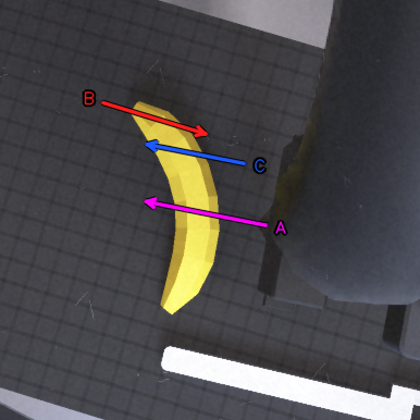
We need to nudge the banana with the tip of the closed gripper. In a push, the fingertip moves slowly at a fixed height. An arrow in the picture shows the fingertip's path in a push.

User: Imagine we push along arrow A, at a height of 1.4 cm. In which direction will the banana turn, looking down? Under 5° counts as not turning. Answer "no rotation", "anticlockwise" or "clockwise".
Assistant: clockwise
